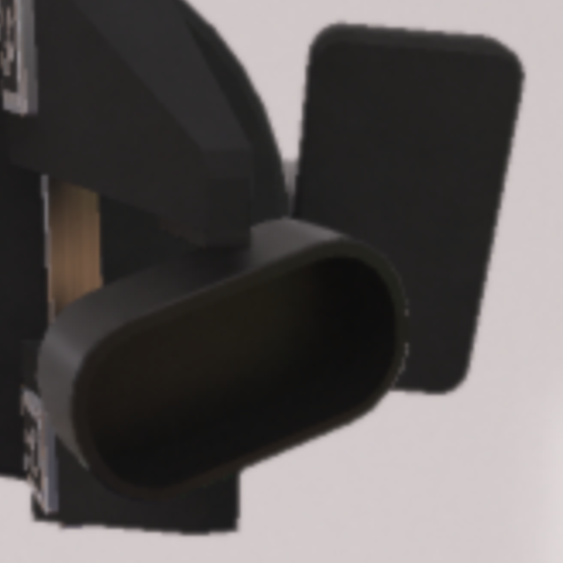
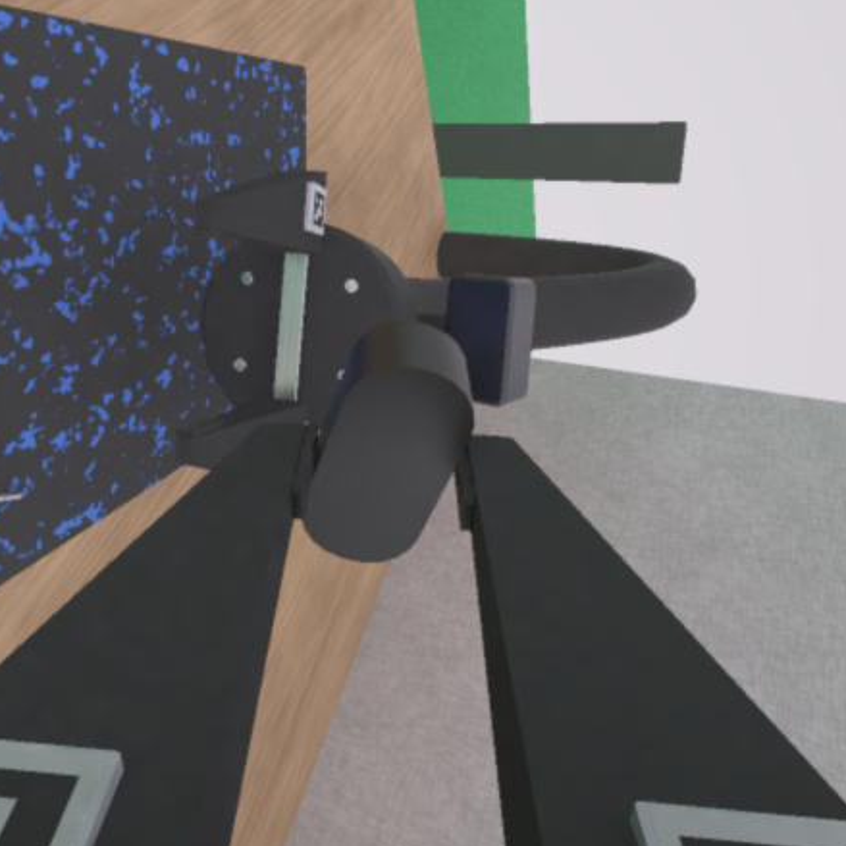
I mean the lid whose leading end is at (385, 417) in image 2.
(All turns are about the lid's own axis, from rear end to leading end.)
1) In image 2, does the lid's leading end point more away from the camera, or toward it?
away
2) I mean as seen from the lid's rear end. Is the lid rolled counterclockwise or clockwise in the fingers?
clockwise
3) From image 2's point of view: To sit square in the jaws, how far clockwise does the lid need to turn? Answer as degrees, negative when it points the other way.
-17.8
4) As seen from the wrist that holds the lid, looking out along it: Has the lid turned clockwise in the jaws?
yes
